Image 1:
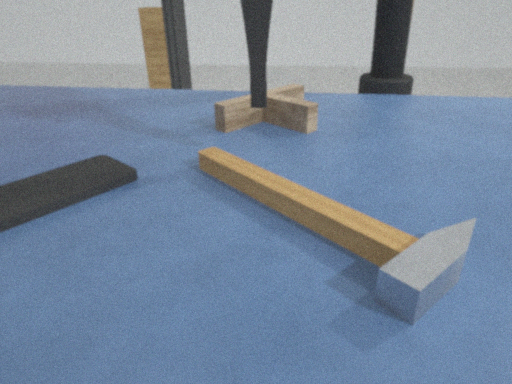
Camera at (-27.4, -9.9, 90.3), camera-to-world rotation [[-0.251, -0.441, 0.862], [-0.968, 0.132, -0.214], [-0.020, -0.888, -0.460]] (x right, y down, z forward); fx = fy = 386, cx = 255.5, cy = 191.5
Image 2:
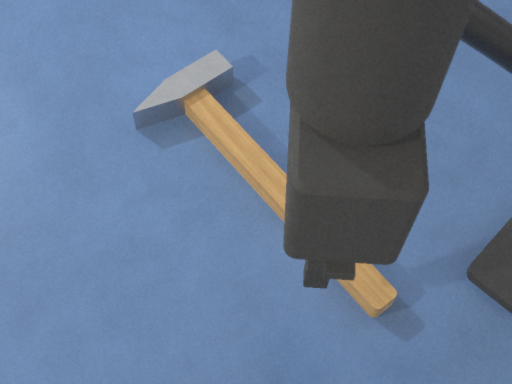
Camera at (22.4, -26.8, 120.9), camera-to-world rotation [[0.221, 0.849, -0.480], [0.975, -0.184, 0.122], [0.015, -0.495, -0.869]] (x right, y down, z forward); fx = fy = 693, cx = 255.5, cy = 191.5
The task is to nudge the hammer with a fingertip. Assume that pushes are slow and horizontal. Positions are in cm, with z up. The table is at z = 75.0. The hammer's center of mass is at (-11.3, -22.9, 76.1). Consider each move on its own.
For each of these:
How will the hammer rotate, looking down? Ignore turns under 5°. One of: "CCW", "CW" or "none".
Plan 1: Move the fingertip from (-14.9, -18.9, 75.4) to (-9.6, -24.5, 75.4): none
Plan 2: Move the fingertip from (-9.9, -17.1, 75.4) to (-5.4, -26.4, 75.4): CW
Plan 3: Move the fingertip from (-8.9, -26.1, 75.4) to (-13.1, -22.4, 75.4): CW
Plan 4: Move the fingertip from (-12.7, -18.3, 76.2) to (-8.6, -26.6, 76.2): CW
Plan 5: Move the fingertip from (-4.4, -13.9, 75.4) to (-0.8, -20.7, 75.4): CW
